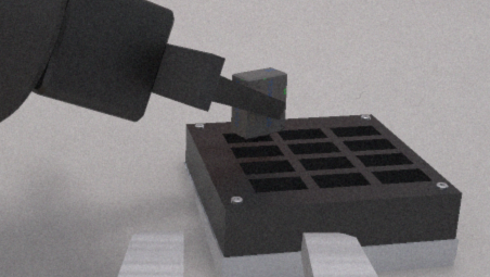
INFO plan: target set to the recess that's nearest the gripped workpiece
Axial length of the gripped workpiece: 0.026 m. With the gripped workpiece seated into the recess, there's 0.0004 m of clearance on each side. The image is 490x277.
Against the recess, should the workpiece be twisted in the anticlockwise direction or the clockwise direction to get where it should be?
clockwise

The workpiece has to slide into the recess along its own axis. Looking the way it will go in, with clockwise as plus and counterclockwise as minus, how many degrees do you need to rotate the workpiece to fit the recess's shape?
+22.6°

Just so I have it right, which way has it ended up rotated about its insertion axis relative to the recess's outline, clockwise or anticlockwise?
Anticlockwise
